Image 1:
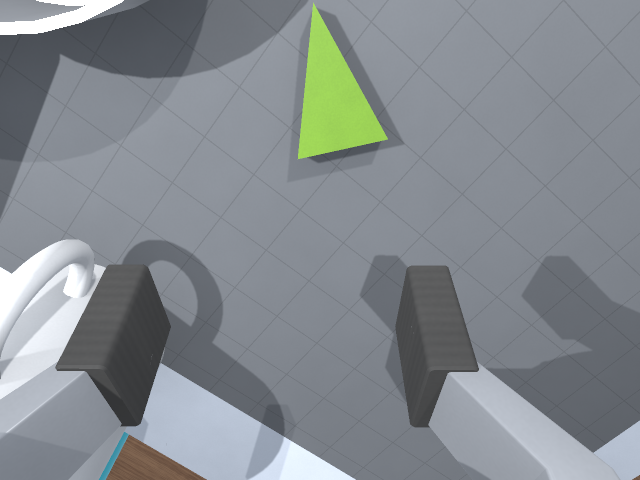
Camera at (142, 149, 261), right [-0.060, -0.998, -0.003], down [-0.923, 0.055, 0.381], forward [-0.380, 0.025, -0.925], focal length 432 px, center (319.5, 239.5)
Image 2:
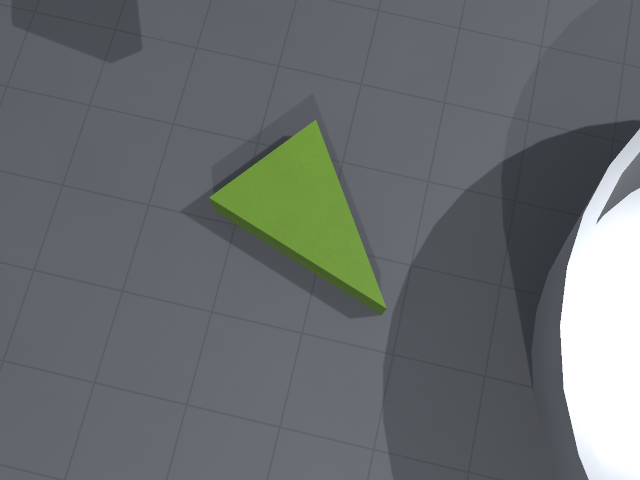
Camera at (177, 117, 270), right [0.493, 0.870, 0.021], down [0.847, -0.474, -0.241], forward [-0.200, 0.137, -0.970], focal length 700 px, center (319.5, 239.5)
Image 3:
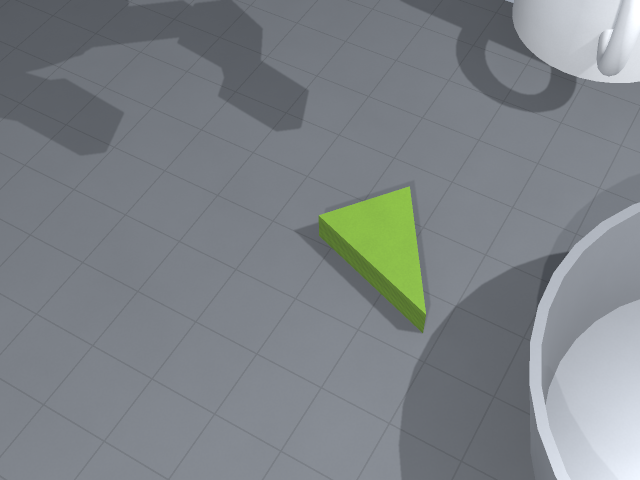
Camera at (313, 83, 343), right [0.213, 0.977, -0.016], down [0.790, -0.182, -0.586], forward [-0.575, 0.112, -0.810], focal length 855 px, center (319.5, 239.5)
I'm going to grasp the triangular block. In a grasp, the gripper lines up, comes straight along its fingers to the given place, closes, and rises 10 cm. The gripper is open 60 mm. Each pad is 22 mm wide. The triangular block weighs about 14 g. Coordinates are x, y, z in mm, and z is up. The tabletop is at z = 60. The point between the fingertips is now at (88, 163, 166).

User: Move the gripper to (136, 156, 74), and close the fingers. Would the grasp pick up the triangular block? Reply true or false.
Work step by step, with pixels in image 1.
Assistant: Open fingertips: (233, 78) and (380, 78)
Their height above the table: 14 mm
Way in: clear.
The fingers overlap it by 4 mm from their tips.
Width at the pads: 26 mm
Once gripped, the pads press on it about 20° from head-on.
Weight: about 14 g
Center of mass: (333, 102)
The pads can hold that.
Answer: true
